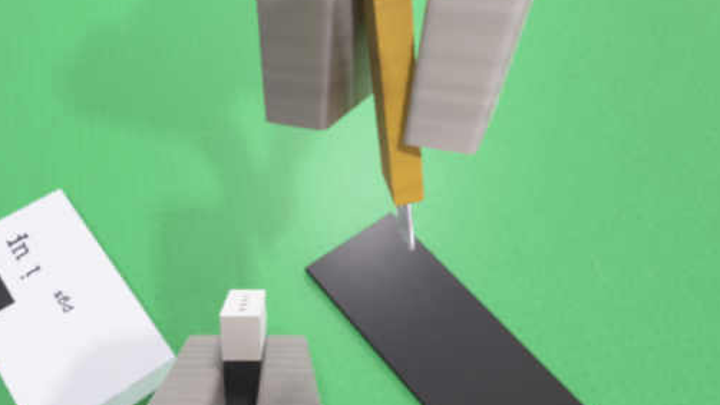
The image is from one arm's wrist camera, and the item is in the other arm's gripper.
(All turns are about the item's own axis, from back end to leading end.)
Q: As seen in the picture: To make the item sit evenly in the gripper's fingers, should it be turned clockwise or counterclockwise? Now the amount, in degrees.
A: 24° clockwise
